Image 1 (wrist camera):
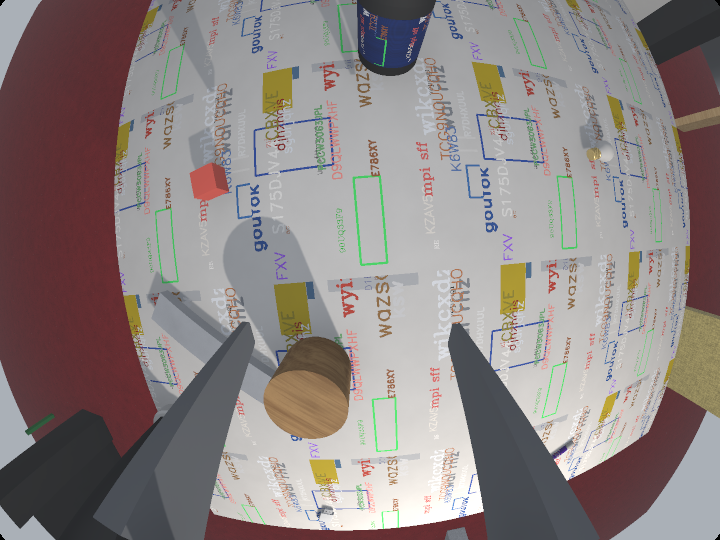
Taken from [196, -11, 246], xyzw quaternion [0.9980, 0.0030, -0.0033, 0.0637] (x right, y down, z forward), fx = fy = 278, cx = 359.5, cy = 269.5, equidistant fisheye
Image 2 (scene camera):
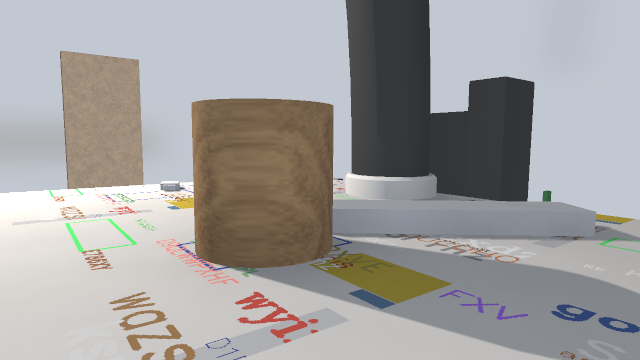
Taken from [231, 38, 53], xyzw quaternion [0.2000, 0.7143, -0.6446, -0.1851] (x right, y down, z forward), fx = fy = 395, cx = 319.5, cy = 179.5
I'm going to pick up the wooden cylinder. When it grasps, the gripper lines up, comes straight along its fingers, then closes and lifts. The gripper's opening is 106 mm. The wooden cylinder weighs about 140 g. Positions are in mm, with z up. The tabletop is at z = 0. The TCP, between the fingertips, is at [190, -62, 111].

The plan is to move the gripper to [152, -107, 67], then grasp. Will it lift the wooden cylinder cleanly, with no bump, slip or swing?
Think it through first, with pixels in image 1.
Open fingertips: [234, 364] and [373, 371]
Their height above the table: 67 mm
Way in: clear.
The fingers overlap it by 6 mm from their tips.
They meet a corner or a slope.
That's too steep for friction to hold.
Answer: No.
